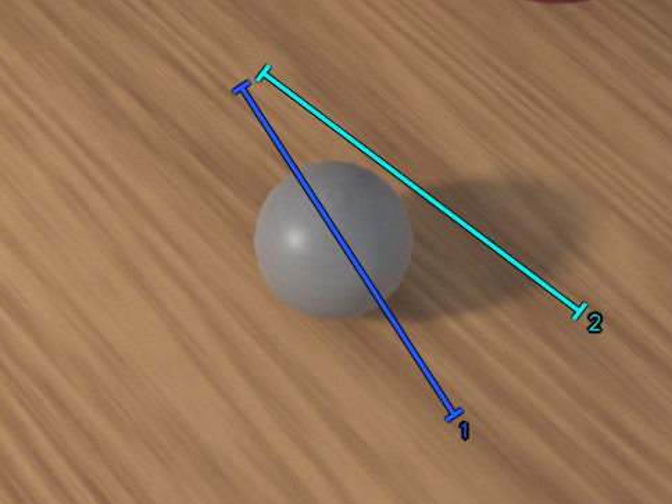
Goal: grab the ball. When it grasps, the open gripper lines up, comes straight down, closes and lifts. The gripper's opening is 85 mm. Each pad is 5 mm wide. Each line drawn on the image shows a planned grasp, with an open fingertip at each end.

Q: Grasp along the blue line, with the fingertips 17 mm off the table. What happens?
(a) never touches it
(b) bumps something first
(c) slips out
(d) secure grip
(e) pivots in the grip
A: d
